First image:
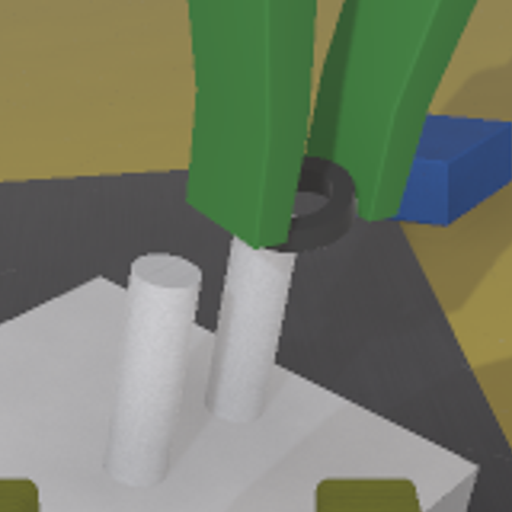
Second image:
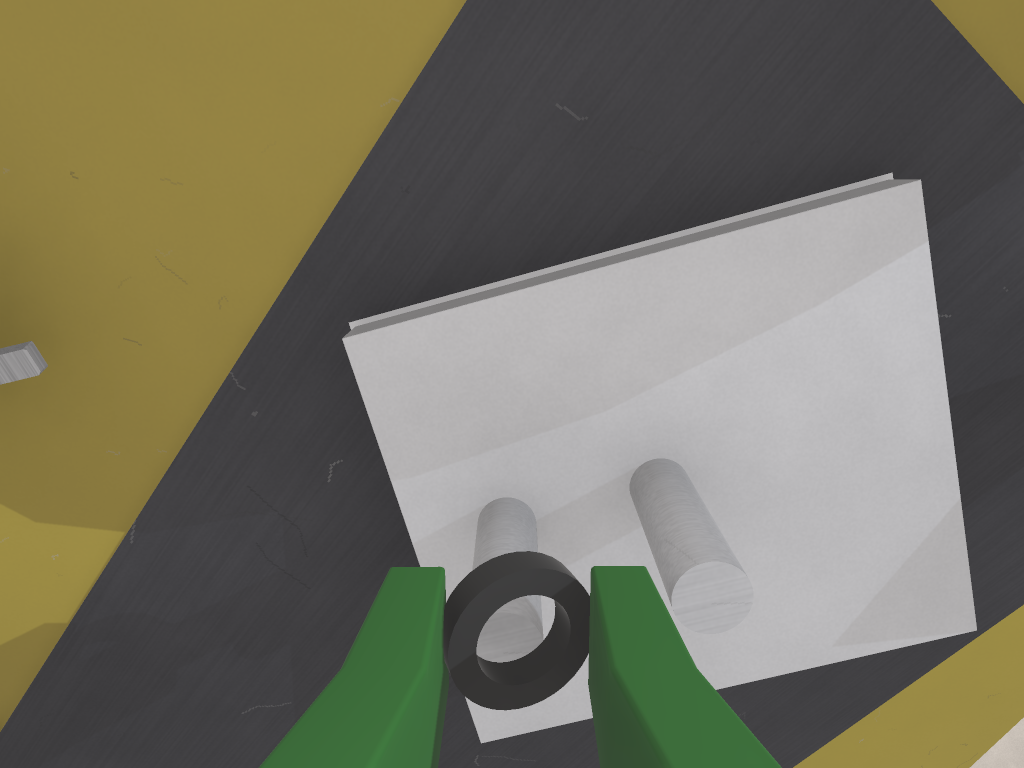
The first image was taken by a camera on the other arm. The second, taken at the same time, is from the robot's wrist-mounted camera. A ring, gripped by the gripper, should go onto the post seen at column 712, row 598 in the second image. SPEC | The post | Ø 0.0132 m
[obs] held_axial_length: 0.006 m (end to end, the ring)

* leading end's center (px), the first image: (298, 215)
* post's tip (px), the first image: (166, 271)
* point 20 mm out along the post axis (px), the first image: (182, 174)
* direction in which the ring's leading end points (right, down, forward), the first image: [0.10, 0.68, 0.72]
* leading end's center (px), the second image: (511, 619)
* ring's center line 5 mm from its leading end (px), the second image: (522, 638)
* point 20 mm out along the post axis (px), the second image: (750, 679)
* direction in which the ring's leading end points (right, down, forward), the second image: [-0.35, -0.25, 0.90]
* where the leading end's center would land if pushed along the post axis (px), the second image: (511, 600)
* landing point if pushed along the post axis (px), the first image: (293, 239)

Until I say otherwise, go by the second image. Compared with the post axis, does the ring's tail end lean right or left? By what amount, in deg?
20° right

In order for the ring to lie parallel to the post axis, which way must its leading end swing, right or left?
right

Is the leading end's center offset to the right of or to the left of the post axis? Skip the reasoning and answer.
left

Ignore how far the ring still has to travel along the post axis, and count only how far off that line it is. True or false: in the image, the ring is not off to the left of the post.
False

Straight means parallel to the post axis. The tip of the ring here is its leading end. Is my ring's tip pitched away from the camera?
No.

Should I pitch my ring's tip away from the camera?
Yes.

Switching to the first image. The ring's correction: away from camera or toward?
Toward the camera.

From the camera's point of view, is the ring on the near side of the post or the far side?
The far side.
